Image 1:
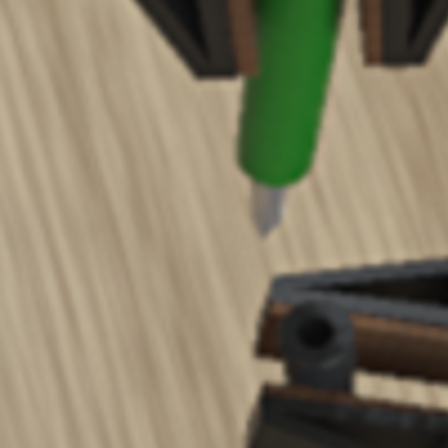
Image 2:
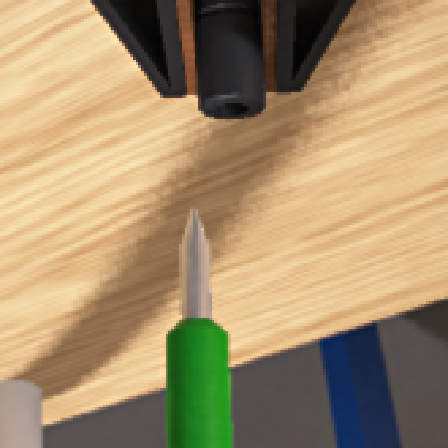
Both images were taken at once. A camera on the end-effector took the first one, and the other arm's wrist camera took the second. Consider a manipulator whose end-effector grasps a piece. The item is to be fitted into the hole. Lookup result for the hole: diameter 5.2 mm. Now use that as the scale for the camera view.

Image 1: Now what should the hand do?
Tilt the piece's back end 8 deg left, pivoting on its leading end. Shift the piece 5 mm right and 8 mm towards the camera. Then guide it straight in.
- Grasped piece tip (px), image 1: (262, 237)
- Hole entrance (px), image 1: (315, 332)
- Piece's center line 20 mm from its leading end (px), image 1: (274, 155)
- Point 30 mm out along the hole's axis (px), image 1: (304, 218)
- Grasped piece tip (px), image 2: (193, 207)
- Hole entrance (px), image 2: (232, 109)
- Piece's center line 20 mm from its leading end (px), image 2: (196, 333)
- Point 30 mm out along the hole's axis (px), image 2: (240, 306)
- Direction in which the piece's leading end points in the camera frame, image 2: [-0.01, -0.97, 0.25]
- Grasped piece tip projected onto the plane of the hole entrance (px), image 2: (191, 126)
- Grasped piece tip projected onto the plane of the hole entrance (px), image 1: (269, 286)

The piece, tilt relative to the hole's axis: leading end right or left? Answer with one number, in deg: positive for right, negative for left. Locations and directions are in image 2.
0
